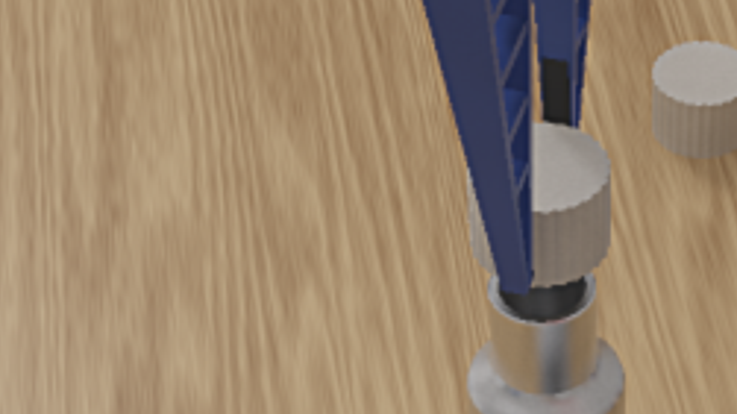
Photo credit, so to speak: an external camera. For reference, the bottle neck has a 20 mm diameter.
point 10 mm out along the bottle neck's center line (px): (540, 243)
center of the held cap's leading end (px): (540, 241)
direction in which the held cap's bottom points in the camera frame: [-0.01, 0.62, 0.79]
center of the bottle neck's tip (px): (542, 285)
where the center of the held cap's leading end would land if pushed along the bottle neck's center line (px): (542, 285)
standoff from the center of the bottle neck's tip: 0.0106 m
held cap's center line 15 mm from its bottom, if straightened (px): (537, 174)
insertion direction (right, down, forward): [0.00, 0.59, 0.81]
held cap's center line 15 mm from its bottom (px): (538, 172)
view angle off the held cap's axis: 51°
